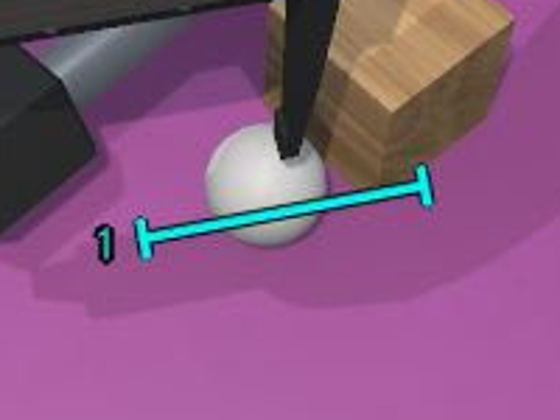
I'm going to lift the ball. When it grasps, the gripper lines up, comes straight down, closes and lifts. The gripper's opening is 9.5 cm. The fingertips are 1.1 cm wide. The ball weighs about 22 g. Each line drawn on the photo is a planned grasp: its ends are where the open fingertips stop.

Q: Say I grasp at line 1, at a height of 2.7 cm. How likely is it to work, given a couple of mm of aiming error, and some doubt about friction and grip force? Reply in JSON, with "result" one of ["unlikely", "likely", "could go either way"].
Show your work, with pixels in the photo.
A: Open fingertips: (143, 238) and (424, 185)
Way in: clear.
The fingers overlap it by 1.2 cm from their tips.
They meet a corner or a slope.
That's too steep for friction to hold.
Answer: {"result": "unlikely"}
